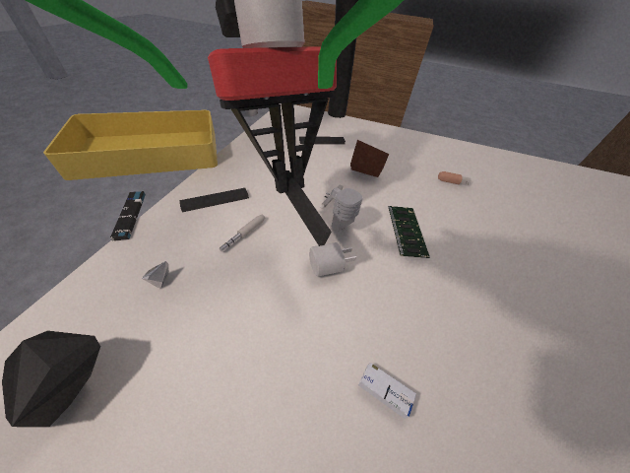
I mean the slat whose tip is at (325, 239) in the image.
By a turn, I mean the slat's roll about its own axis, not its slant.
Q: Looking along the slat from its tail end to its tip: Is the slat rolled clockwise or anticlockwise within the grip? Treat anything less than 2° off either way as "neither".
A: Anticlockwise
